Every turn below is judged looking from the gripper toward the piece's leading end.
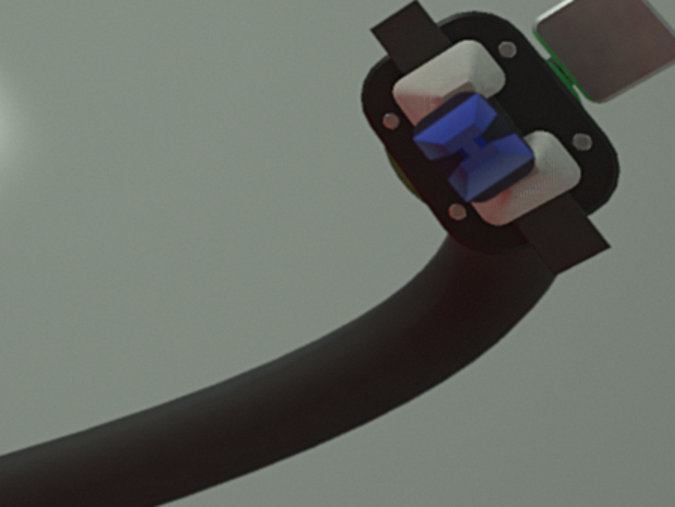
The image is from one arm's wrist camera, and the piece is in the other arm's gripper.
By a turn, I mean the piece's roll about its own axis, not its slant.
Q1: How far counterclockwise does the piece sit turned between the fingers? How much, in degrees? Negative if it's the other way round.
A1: -4

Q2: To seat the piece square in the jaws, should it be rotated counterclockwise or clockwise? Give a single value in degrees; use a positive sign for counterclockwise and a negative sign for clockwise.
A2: 4
